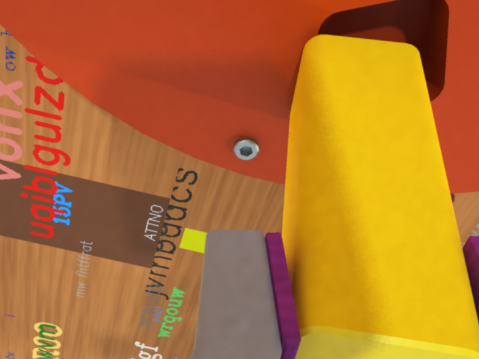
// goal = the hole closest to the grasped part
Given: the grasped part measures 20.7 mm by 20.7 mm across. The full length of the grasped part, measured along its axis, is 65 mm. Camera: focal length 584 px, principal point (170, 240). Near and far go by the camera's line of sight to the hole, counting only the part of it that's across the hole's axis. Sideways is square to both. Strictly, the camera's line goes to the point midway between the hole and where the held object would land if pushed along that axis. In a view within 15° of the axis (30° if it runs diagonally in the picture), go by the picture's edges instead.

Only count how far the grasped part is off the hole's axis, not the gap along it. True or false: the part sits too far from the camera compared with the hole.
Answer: True
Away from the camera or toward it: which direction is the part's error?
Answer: Away from the camera.
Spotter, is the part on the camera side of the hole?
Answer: No
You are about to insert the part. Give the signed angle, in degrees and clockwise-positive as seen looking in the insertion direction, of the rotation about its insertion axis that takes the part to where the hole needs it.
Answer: -17°
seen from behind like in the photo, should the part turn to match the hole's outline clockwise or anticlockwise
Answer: anticlockwise
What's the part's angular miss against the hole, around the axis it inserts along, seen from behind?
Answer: 17 degrees clockwise
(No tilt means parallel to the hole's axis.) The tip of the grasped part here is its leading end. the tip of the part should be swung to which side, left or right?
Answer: left
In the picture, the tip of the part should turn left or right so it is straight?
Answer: left
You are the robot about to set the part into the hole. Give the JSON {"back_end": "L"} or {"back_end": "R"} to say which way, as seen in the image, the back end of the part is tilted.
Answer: {"back_end": "L"}
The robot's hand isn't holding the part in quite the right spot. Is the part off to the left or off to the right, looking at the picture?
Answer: It's off to the left.
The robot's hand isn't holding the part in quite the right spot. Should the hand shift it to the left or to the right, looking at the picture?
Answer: It should shift it to the right.
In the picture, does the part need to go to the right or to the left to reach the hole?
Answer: It needs to go to the right.
